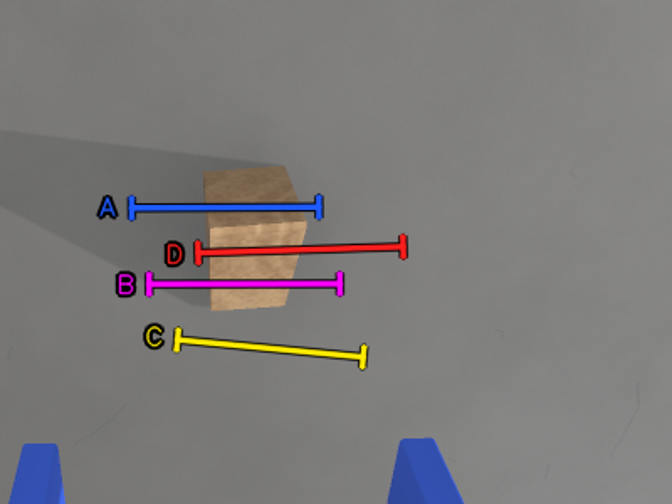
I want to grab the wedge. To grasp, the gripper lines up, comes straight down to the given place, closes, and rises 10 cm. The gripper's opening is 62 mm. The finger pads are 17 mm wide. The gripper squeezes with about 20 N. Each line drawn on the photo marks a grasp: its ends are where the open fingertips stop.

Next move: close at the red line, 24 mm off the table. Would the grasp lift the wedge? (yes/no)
yes
